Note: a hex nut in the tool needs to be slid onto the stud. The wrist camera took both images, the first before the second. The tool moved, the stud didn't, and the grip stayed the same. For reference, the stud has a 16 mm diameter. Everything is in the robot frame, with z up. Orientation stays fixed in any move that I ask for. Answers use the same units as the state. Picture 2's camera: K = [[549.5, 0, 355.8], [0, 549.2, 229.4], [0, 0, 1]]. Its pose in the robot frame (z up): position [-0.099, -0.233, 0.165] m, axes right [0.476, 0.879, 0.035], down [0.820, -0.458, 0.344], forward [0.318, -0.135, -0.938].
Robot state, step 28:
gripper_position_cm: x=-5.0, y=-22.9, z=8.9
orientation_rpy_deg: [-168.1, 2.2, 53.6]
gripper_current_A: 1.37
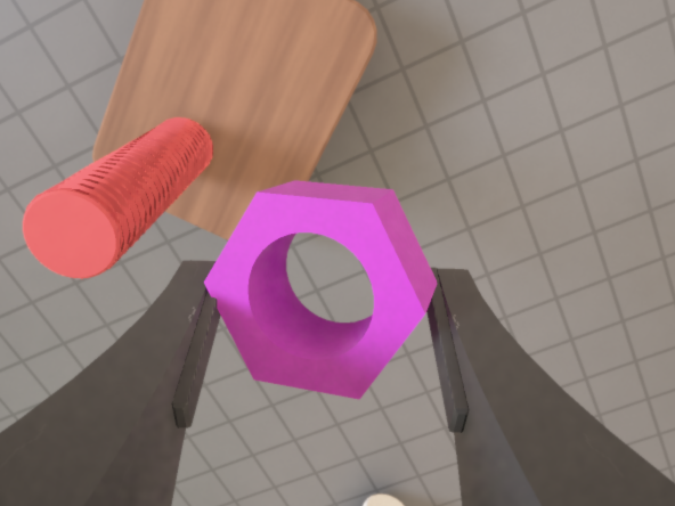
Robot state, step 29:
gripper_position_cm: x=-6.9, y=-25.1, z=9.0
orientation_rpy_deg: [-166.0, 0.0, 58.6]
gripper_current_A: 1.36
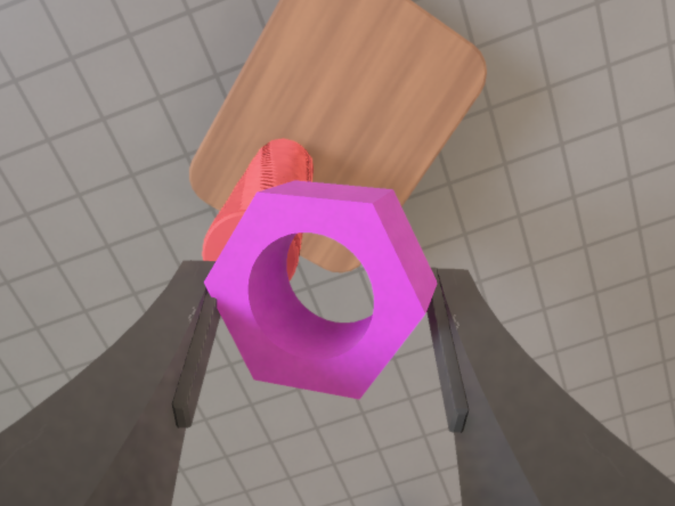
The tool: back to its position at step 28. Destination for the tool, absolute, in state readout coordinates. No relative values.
x=-5.0, y=-22.9, z=8.9
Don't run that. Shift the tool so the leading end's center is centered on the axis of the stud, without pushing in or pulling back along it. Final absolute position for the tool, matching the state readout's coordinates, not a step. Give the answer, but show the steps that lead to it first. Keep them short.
Now at x=-6.9, y=-25.1, z=9.0
Move by x=-0.6, y=-1.3, z=0.0
x: -6.9 - 0.6 = -7.5
y: -25.1 - 1.3 = -26.4
z: 9.0 + 0.0 = 9.0
So: x=-7.5, y=-26.4, z=9.0
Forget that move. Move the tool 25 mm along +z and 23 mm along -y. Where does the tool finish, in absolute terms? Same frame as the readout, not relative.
x=-6.9, y=-27.4, z=11.5
